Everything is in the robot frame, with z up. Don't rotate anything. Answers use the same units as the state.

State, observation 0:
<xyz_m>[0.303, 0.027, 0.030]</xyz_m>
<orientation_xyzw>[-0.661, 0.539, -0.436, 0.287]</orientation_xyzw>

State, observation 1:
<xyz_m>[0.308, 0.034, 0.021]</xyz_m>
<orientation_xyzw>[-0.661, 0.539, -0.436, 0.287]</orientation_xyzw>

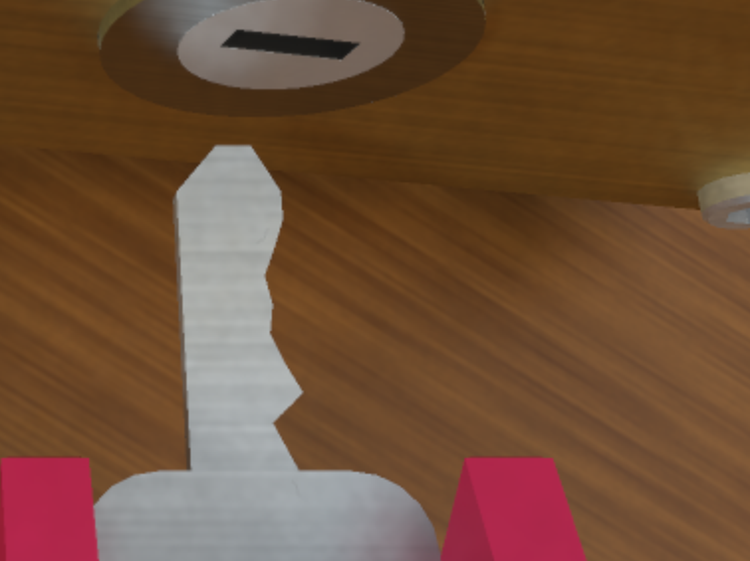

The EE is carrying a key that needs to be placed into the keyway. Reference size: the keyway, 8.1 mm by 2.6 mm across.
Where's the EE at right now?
[0.308, 0.034, 0.021]

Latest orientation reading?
[-0.661, 0.539, -0.436, 0.287]

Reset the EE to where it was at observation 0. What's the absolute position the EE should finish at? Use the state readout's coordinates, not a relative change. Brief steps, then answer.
Now at [0.308, 0.034, 0.021]
Move by [-0.005, -0.007, 0.009]
x: 0.308 - 0.005 = 0.303
y: 0.034 - 0.007 = 0.027
z: 0.021 + 0.009 = 0.030
So: [0.303, 0.027, 0.030]
